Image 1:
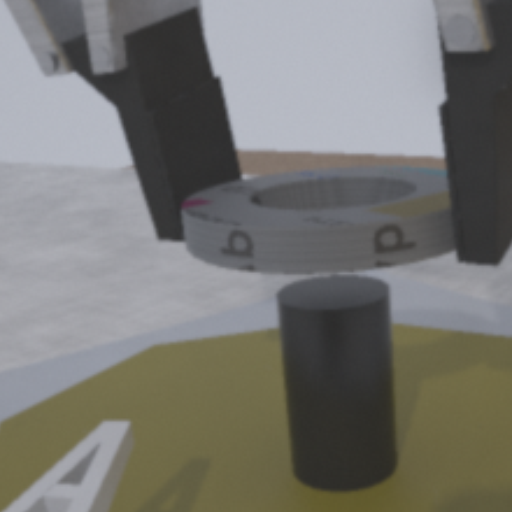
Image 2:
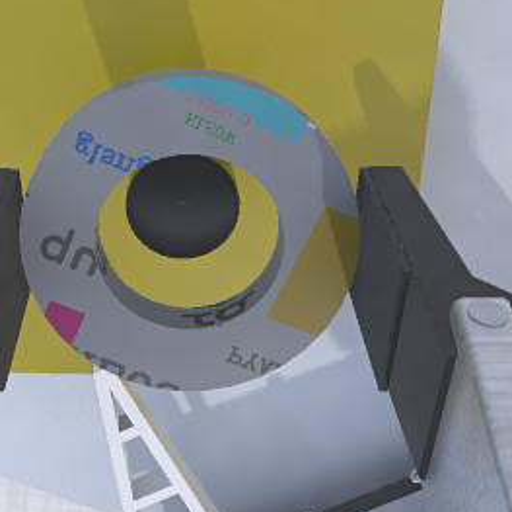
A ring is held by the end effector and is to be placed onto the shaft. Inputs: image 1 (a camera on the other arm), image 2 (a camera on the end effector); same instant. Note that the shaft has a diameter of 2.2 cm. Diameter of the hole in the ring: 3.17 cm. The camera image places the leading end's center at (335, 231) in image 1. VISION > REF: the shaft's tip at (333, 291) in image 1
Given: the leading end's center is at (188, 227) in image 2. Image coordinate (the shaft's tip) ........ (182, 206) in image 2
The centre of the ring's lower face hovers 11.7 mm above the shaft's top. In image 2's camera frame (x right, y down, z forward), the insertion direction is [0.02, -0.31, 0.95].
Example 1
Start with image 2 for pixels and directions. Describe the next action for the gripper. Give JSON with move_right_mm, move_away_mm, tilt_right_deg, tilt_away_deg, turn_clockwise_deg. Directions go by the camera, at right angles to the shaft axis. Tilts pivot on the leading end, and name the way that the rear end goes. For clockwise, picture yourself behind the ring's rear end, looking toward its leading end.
{"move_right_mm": -1.0, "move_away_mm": 0.7, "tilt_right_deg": 0, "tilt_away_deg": 0, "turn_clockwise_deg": 0}
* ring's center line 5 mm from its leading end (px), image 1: (333, 205)
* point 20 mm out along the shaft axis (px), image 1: (326, 188)
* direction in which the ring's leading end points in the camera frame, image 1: [0.07, 0.98, 0.21]
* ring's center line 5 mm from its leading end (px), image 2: (188, 238)
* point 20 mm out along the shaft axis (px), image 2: (183, 250)
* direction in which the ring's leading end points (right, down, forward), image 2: [0.02, -0.31, 0.95]
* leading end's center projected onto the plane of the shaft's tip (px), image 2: (187, 203)
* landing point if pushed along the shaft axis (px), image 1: (339, 290)
